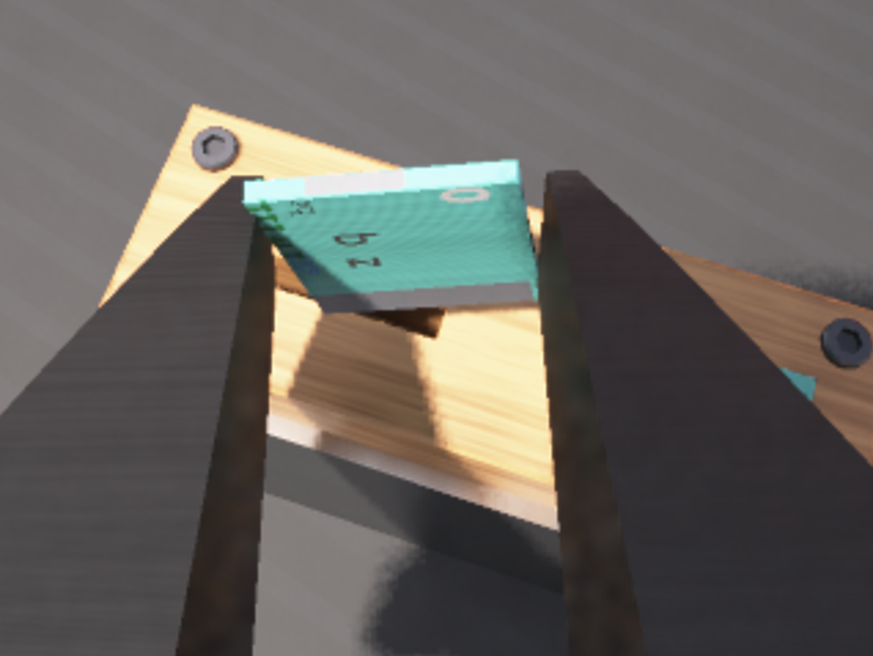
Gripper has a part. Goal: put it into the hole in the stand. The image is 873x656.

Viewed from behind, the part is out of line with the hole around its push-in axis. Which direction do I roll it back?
Clockwise

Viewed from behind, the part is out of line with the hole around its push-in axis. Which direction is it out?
Counterclockwise

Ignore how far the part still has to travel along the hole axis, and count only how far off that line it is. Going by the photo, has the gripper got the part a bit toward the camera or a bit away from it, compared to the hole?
A bit toward the camera, 5.4 mm.

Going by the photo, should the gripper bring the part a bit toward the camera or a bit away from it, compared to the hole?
A bit away from the camera, 5.4 mm.

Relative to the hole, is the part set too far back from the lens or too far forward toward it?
Too far forward toward the lens, 5.4 mm.

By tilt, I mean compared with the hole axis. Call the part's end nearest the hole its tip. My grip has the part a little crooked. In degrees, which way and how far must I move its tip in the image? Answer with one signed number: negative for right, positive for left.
9°

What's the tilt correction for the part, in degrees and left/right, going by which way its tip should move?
9° left

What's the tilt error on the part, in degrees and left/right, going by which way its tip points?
9° right

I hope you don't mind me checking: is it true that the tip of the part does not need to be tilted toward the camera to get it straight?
Yes

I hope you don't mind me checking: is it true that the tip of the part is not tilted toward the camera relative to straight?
No

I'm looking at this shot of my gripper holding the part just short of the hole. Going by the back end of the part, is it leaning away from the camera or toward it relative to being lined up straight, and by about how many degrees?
Away from the camera, 2°

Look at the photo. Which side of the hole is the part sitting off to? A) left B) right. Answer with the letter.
B

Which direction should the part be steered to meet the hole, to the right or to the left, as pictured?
It should be steered to the left.
